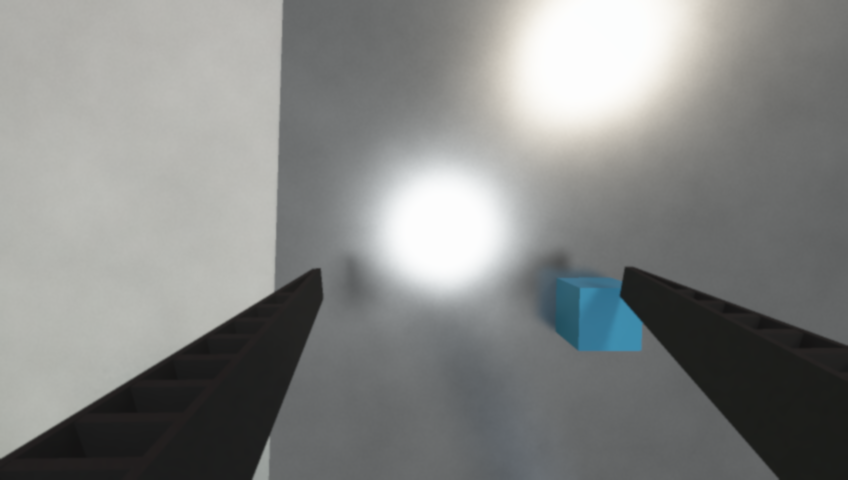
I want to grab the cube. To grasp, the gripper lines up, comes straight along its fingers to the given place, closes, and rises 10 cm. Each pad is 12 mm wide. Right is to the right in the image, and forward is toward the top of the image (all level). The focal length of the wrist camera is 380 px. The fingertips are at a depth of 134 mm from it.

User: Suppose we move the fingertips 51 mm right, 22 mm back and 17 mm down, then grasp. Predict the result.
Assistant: It's held firmly, and lifts cleanly.

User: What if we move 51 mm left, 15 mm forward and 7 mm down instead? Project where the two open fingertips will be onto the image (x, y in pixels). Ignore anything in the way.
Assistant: (185, 239) and (475, 238)

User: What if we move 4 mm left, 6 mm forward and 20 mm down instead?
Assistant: (323, 260) and (585, 259)

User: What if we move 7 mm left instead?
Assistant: (301, 283) and (601, 281)

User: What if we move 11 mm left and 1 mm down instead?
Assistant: (292, 282) and (590, 280)
